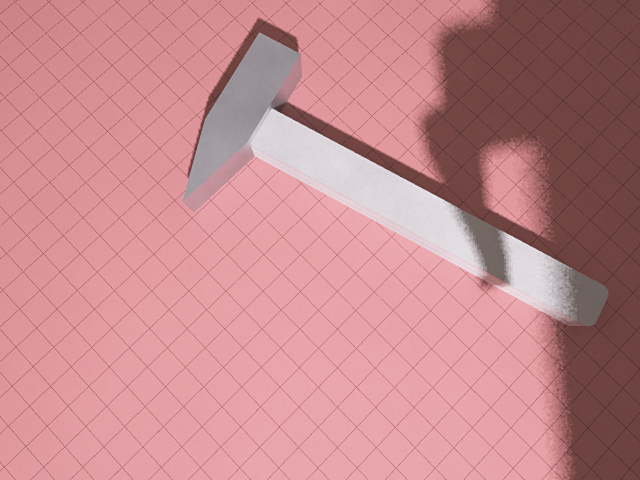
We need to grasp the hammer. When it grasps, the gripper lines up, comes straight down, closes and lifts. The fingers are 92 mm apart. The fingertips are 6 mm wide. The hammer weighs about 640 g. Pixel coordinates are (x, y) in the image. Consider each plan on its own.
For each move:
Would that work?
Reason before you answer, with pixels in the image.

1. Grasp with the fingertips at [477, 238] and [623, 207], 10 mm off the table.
Way in: a finger hits the hammer at [471, 244].
Answer: No.

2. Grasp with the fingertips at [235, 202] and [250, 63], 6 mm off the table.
Way in: a finger hits the hammer at [252, 44].
Answer: No.
